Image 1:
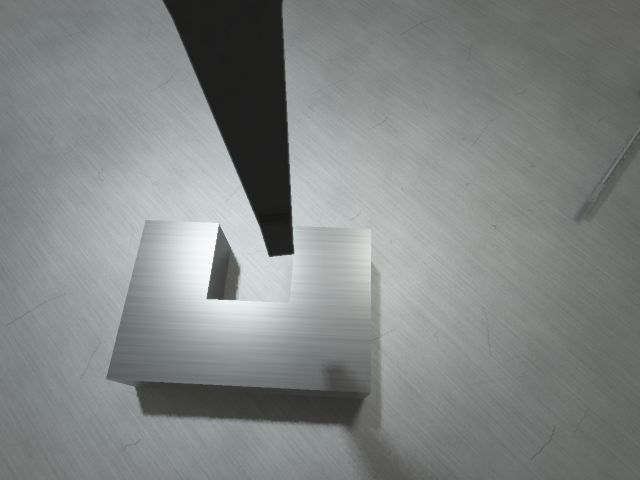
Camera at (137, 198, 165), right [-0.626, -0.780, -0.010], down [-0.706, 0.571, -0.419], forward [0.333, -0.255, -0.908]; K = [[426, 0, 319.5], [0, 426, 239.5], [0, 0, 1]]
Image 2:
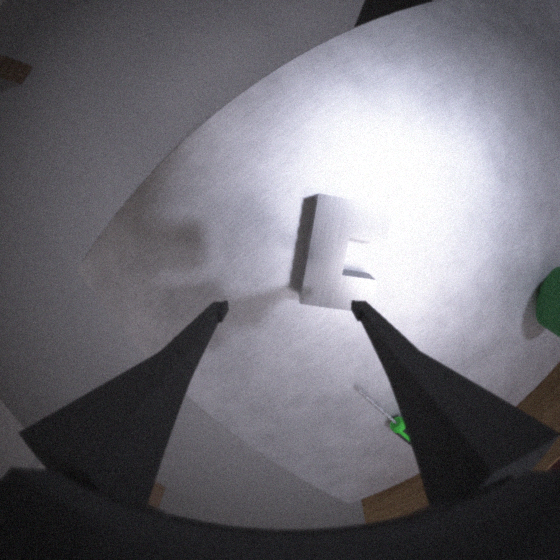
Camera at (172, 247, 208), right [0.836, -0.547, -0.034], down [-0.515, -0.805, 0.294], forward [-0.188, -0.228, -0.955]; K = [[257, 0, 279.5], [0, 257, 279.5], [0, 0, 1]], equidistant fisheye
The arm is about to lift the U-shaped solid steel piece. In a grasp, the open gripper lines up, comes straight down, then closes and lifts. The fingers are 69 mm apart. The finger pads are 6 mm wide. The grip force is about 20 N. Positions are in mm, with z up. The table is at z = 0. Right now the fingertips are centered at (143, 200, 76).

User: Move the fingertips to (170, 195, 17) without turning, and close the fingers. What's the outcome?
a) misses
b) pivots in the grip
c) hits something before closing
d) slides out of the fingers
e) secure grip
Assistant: e

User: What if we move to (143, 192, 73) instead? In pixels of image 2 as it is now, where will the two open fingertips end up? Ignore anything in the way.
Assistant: (238, 314) and (355, 313)

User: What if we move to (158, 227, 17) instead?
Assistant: (241, 237) and (333, 236)

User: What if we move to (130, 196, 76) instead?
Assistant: (216, 320) and (335, 321)

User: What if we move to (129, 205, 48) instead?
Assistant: (218, 293) and (320, 293)
